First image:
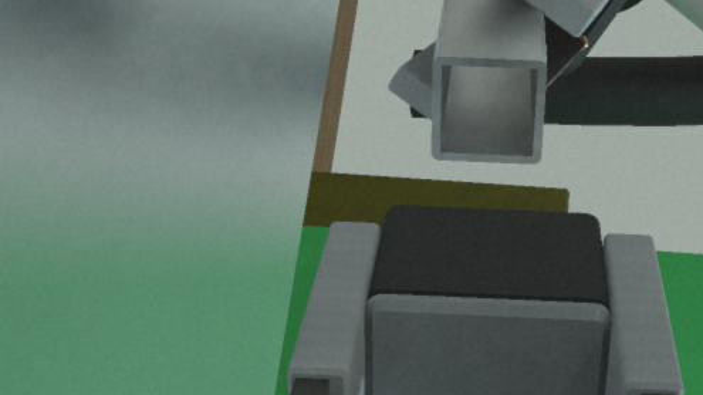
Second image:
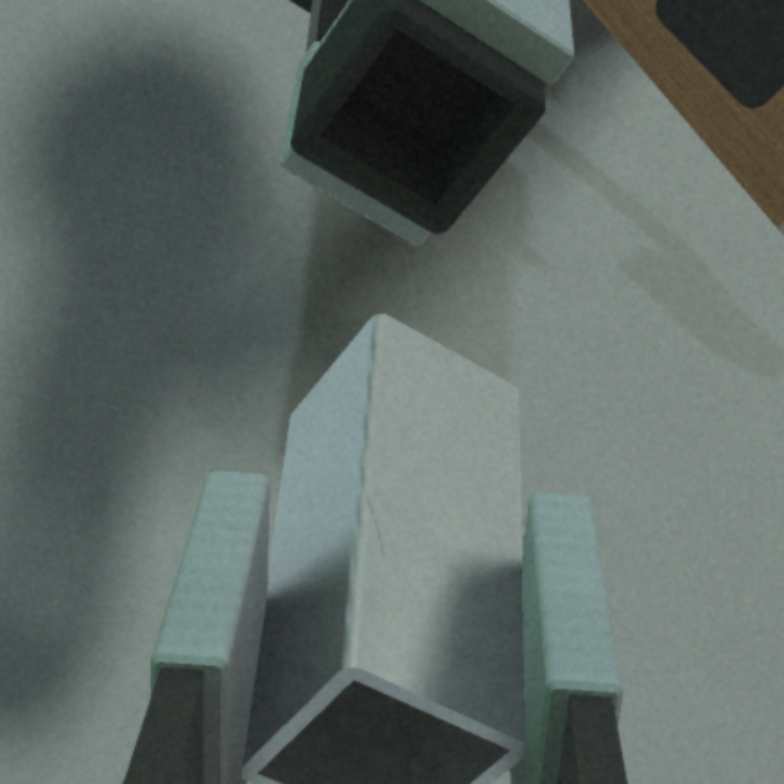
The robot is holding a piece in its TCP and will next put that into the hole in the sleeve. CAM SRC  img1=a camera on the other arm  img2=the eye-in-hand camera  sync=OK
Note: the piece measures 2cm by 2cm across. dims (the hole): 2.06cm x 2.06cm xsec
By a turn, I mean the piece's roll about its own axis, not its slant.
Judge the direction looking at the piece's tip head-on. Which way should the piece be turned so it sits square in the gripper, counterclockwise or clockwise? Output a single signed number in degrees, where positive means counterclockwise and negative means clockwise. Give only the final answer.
-31
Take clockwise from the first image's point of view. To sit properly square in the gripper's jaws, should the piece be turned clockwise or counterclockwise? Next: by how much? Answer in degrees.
clockwise, 31°
